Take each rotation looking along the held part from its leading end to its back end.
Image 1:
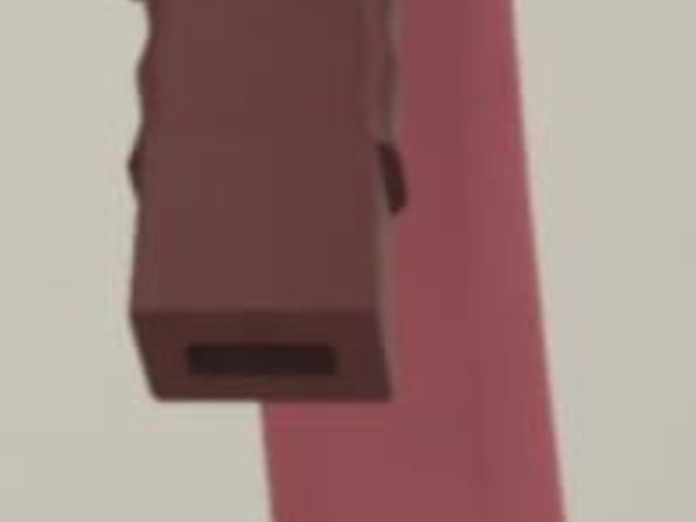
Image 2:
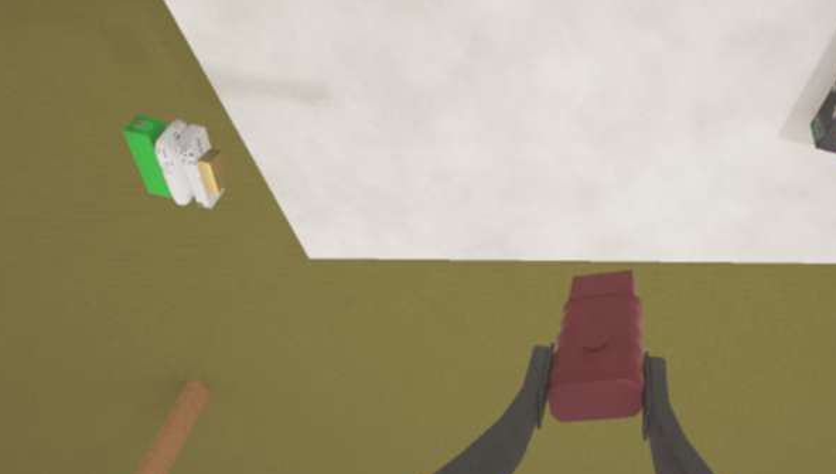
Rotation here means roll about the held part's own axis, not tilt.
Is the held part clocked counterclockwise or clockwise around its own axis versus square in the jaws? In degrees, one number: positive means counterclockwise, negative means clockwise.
-12
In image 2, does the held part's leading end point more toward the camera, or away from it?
away
